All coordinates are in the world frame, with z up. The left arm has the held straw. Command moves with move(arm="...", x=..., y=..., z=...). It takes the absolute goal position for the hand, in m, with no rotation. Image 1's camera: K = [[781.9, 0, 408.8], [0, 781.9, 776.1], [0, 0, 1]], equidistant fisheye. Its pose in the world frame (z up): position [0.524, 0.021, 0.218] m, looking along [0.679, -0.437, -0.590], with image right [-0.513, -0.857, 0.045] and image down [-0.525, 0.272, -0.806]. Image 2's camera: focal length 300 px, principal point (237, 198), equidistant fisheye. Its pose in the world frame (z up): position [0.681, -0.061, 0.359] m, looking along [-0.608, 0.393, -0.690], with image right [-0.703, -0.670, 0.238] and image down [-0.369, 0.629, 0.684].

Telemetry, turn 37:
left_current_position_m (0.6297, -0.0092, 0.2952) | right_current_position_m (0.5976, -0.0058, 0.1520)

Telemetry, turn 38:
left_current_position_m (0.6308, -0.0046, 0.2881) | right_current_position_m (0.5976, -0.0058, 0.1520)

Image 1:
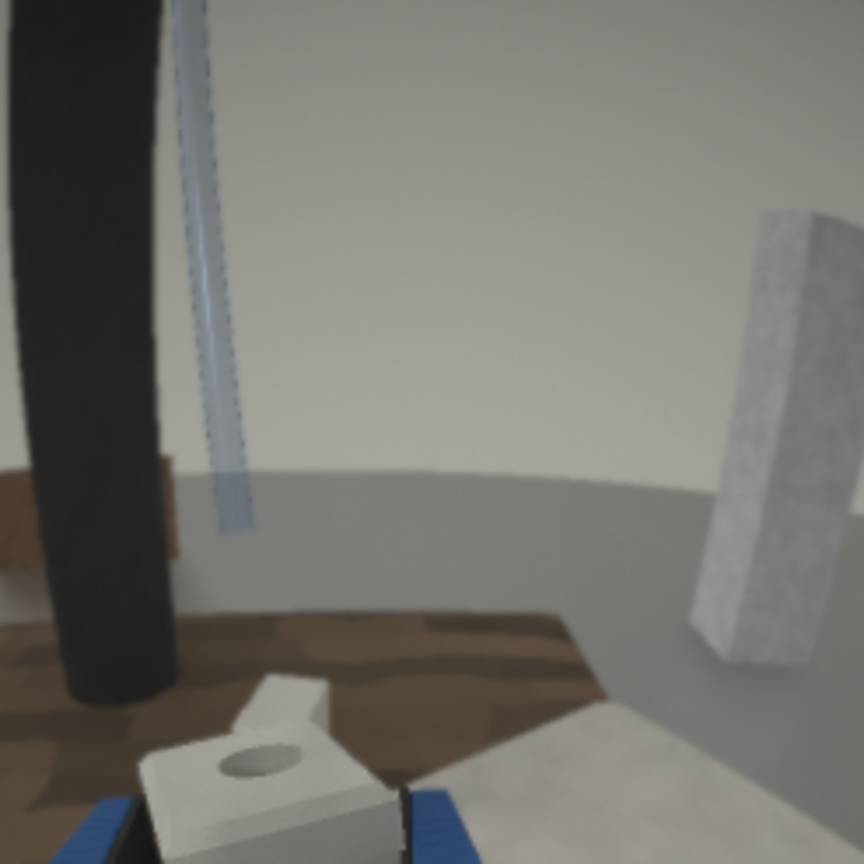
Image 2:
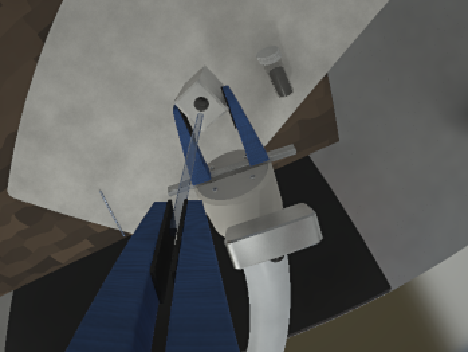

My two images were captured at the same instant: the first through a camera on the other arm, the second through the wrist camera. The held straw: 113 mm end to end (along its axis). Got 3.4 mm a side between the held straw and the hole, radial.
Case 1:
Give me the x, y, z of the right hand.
(0.5976, -0.0058, 0.1520)
